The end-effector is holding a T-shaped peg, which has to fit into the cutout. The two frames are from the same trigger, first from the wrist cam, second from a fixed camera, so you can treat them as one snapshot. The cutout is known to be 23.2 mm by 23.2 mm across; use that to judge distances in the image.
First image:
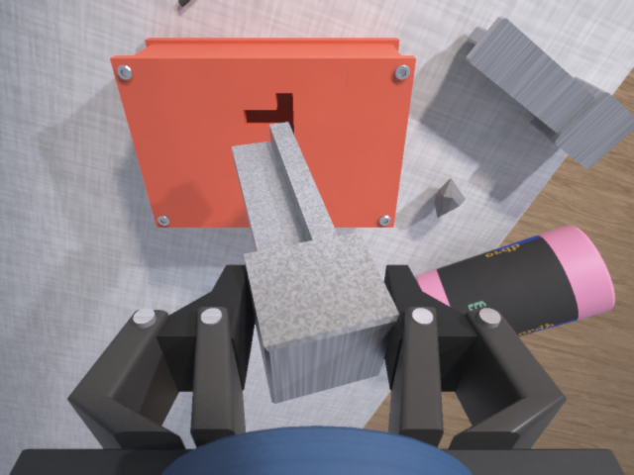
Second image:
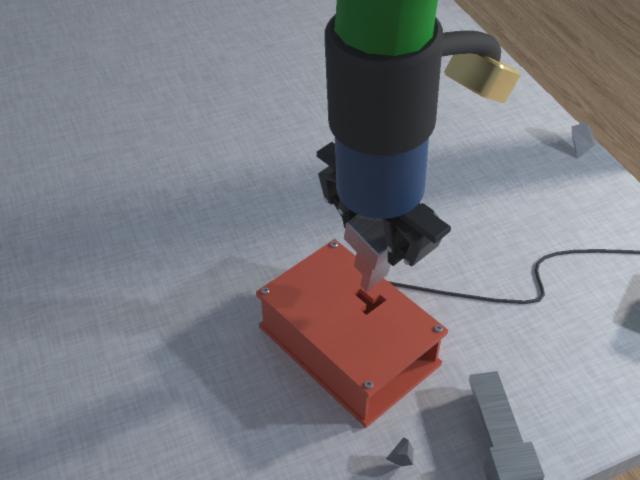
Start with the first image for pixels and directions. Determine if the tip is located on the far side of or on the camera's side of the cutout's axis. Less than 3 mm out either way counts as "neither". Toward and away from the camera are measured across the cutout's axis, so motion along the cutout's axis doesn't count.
neither
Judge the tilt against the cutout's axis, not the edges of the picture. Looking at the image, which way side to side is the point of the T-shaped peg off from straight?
Left
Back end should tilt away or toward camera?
toward
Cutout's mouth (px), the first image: (268, 118)
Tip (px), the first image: (260, 149)
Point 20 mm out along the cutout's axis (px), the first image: (264, 134)
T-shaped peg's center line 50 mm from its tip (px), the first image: (289, 237)
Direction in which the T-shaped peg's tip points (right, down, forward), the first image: [-0.28, -0.71, 0.64]
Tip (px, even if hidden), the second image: (367, 273)
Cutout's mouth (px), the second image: (366, 299)
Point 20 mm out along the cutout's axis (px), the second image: (367, 283)
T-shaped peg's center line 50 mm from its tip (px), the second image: (373, 249)
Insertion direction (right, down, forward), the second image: [0.00, 0.68, 0.73]
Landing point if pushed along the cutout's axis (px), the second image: (365, 299)
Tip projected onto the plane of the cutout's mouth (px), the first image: (268, 121)
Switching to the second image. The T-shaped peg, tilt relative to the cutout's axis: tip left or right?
Left
